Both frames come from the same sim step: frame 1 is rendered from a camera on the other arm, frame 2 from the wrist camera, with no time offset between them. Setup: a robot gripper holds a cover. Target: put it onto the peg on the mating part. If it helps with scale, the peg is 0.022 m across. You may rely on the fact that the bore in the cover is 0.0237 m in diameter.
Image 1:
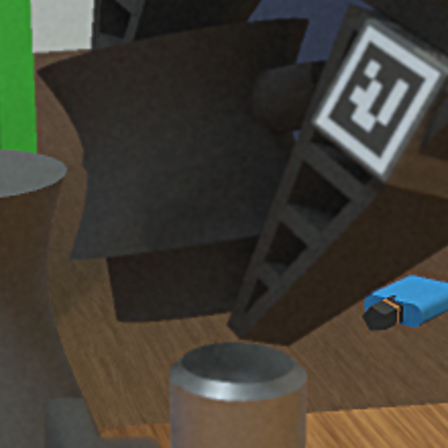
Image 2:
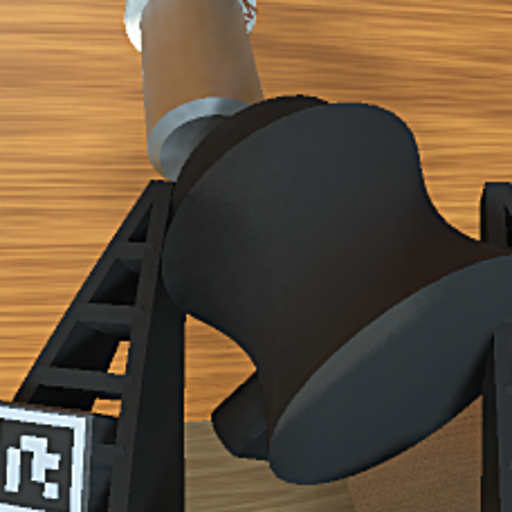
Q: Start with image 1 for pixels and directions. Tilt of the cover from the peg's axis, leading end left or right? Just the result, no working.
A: Right

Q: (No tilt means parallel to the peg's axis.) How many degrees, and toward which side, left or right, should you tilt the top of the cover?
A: 9 degrees, right

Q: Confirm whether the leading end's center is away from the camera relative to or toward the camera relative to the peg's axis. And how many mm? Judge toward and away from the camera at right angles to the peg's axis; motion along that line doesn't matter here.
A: Away, 7.0 mm

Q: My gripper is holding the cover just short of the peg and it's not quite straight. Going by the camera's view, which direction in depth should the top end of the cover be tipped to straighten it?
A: Toward the camera

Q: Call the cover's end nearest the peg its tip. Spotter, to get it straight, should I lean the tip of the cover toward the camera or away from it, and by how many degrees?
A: Away from the camera, 15°

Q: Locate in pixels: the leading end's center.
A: (214, 305)

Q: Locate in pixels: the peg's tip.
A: (237, 362)

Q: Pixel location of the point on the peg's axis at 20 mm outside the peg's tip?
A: (237, 246)

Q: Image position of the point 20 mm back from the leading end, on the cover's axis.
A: (194, 188)

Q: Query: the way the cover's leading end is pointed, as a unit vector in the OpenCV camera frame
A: [0.17, 0.99, -0.02]

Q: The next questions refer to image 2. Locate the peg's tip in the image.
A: (212, 154)

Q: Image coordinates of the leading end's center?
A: (264, 178)

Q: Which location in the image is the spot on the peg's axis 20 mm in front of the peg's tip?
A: (228, 246)

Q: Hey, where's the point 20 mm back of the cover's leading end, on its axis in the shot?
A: (325, 261)

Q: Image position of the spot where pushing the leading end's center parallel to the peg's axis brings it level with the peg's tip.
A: (257, 147)

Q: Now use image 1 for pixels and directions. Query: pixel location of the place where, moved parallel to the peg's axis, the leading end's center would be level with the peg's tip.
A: (214, 346)

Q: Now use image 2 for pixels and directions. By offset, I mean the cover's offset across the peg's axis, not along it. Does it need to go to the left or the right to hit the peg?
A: left
